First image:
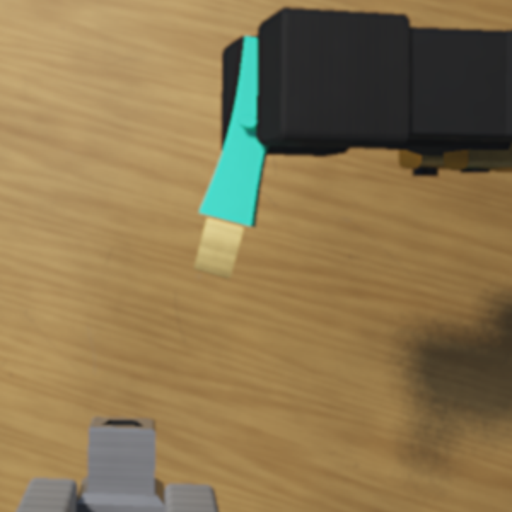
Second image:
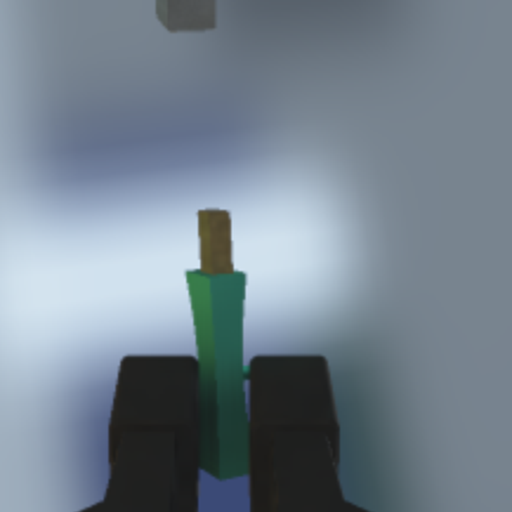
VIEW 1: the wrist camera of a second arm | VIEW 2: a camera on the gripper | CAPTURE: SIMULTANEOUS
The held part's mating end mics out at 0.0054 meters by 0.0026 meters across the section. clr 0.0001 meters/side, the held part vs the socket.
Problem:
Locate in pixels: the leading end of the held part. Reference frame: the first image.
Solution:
x=213, y=274
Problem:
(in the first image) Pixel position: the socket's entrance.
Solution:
x=122, y=422
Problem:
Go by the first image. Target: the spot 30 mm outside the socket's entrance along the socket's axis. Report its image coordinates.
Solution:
x=126, y=218
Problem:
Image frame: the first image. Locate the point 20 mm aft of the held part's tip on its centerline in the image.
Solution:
x=248, y=141
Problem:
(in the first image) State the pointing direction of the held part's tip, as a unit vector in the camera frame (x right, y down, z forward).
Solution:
[-0.26, 0.97, -0.01]
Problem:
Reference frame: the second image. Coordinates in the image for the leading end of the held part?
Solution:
x=212, y=210
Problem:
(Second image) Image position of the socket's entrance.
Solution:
x=185, y=25
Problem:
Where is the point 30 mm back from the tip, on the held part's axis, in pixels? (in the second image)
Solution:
x=224, y=436
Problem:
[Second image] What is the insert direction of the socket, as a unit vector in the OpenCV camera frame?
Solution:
[0.00, -0.96, -0.28]
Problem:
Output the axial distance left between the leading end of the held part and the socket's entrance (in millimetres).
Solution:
22.2 mm
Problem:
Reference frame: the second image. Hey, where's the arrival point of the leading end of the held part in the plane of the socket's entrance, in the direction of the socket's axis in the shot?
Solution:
x=211, y=44
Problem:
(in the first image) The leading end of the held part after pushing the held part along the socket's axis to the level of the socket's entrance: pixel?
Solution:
x=211, y=427
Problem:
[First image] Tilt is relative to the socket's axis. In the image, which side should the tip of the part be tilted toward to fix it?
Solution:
Right
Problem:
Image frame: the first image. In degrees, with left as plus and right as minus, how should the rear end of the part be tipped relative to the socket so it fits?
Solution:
+14°
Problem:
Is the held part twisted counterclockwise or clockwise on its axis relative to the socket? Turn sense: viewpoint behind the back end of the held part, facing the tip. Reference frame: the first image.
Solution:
Clockwise
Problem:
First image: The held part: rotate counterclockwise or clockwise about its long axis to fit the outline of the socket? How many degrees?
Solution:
Counterclockwise, 15°
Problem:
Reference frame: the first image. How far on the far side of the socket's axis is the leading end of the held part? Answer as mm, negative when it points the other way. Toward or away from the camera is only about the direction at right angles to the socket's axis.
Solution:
-0.8
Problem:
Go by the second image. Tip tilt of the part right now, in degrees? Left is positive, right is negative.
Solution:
+3°
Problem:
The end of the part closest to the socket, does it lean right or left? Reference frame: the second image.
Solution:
It leans left.
